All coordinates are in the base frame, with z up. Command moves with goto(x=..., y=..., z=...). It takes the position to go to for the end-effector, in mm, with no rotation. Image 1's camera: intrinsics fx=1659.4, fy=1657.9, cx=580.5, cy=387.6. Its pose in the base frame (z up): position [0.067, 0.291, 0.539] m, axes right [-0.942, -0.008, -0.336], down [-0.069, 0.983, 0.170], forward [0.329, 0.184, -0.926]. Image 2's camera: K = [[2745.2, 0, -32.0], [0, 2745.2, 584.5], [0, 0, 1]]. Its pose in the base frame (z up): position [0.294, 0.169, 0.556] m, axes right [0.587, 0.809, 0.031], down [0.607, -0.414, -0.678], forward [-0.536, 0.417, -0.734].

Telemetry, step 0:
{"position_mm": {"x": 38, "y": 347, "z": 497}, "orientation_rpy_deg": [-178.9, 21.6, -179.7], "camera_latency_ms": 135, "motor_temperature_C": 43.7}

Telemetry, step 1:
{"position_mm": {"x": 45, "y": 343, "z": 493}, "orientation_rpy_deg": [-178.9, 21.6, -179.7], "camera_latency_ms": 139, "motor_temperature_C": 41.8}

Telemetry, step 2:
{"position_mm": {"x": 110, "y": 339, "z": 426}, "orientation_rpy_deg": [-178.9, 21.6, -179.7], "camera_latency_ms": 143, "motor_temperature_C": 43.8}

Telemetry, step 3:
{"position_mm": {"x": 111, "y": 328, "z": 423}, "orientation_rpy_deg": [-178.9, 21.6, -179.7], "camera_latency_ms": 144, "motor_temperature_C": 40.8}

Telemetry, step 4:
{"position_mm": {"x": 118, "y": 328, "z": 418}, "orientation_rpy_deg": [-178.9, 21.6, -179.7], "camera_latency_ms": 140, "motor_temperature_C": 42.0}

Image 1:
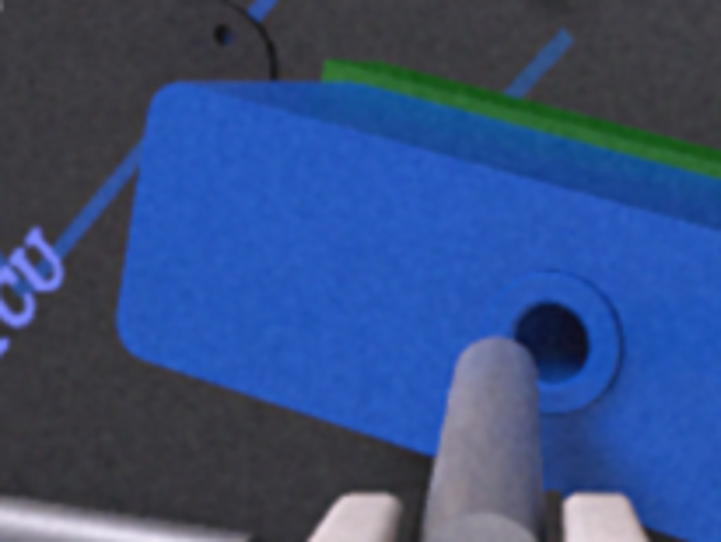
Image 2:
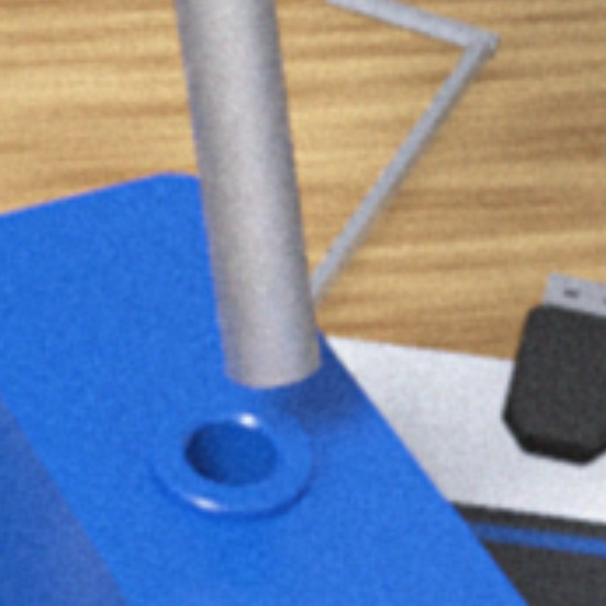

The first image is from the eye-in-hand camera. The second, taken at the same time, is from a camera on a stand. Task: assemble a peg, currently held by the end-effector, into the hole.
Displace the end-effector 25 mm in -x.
goto(x=93, y=328, z=418)

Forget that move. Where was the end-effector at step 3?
{"x": 111, "y": 328, "z": 423}
